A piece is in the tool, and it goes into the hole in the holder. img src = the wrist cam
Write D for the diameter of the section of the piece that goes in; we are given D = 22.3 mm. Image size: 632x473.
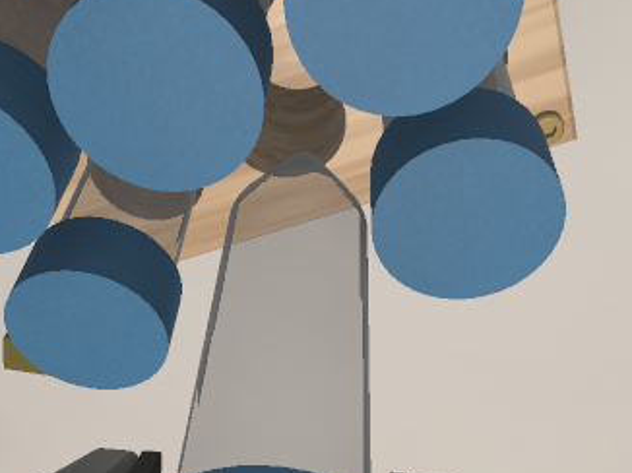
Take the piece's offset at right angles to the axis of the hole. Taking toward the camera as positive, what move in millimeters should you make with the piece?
-2.7 mm
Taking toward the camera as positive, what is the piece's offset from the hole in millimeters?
2.7 mm
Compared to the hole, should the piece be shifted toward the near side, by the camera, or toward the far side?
Toward the far side, 2.7 mm.
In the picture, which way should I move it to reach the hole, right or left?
left
